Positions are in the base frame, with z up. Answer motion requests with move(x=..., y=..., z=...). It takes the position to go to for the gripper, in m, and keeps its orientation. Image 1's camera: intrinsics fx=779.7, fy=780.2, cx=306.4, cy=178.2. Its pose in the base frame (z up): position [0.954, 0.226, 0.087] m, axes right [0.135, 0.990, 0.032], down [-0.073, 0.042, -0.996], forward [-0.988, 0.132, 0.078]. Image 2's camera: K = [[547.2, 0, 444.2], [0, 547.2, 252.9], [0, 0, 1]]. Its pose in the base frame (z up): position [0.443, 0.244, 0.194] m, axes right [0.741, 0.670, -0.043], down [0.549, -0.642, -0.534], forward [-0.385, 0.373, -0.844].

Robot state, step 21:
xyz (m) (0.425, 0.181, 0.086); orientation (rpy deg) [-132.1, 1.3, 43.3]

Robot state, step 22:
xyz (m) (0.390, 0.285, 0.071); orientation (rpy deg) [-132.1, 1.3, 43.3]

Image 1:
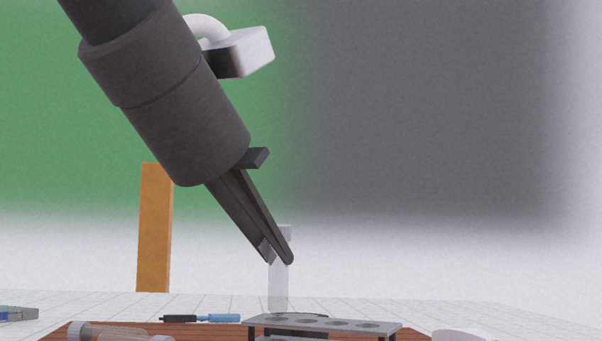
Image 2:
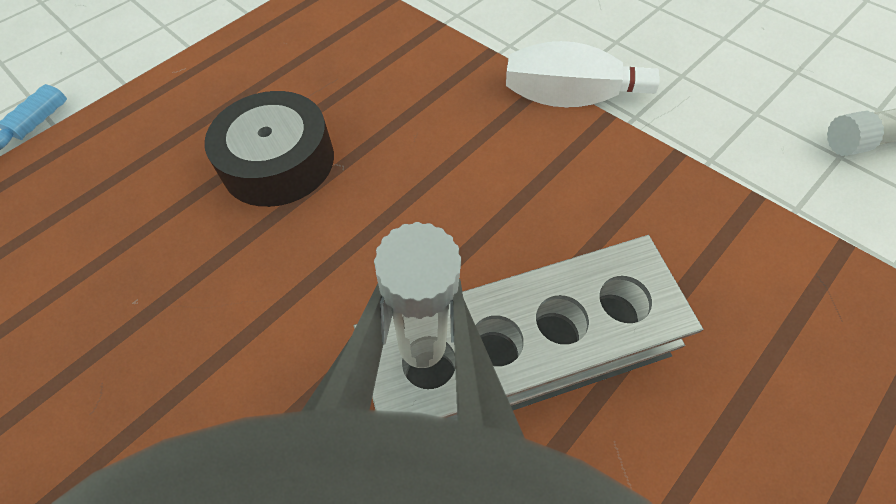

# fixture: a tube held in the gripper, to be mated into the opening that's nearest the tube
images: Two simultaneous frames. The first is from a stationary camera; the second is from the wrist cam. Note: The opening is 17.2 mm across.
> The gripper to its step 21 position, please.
move(x=0.425, y=0.181, z=0.086)
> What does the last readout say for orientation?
[-132.1, 1.3, 43.3]
